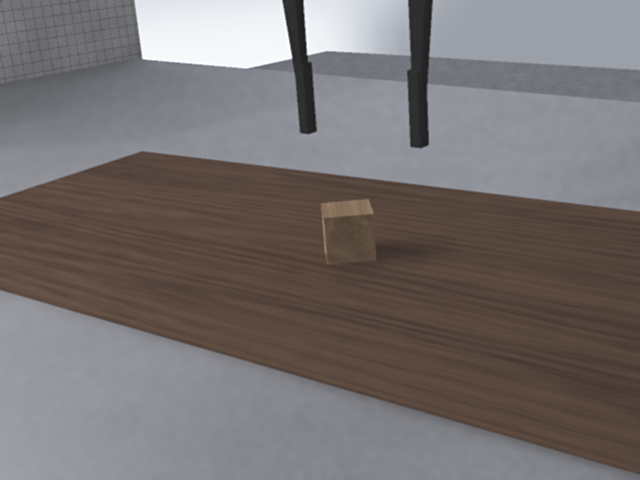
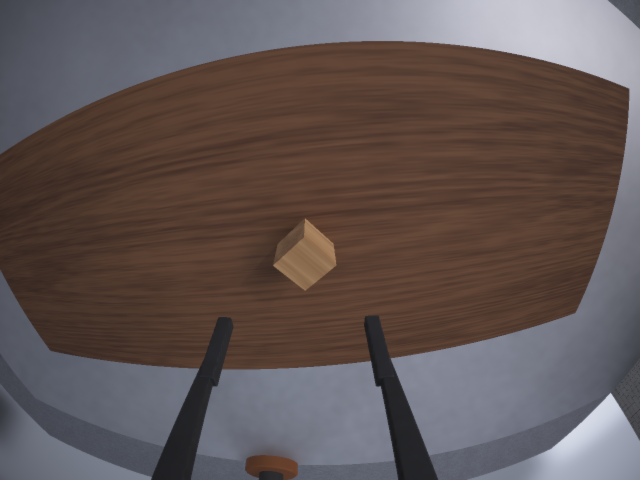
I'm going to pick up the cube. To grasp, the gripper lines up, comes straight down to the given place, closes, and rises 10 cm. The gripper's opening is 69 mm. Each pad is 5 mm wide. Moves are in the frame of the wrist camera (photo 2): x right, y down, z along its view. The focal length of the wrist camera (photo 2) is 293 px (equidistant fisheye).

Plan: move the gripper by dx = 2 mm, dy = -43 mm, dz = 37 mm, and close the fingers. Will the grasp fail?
Yes

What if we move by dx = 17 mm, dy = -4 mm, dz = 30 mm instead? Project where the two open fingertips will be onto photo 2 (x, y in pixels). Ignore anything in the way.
[272, 303] and [384, 300]

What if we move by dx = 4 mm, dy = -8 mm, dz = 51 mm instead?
[259, 290] and [359, 289]
